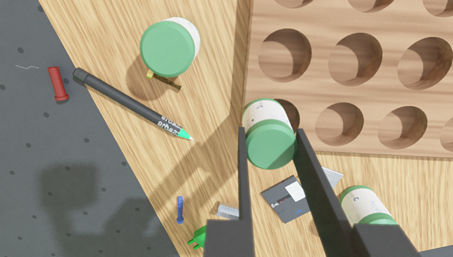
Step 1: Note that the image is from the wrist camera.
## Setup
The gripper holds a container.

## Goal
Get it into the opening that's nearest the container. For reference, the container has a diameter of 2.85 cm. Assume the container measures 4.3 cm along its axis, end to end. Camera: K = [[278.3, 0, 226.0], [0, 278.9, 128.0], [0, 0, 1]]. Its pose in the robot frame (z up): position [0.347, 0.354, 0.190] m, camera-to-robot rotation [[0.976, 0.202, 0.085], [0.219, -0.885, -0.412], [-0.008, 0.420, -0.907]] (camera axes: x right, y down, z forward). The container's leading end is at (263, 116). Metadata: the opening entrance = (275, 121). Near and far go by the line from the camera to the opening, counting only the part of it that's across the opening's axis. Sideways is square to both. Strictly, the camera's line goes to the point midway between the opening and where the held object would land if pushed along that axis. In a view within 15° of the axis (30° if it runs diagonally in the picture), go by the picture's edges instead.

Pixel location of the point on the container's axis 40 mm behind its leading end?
(270, 147)

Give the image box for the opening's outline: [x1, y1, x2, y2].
[251, 98, 300, 143]

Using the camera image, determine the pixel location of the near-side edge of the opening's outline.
(268, 100)

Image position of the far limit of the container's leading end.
(268, 132)

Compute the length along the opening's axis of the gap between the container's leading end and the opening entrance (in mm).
1.6 mm

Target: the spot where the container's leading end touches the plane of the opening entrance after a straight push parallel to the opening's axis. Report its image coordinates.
(263, 116)

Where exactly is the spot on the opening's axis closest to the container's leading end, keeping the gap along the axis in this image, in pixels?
(276, 122)

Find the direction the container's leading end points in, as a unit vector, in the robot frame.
[0.01, 0.03, -1.00]

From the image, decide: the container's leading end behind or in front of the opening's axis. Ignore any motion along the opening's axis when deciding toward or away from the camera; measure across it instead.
In front

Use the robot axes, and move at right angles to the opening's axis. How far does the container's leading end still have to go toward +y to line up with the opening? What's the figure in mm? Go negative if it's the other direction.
-2.1

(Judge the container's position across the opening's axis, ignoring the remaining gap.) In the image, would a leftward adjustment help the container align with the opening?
No

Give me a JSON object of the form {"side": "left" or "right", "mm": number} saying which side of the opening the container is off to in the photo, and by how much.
{"side": "left", "mm": 6.8}

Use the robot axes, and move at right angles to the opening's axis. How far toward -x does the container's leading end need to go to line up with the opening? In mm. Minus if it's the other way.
-9.5

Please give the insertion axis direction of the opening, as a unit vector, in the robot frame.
[0.00, 0.00, -1.00]
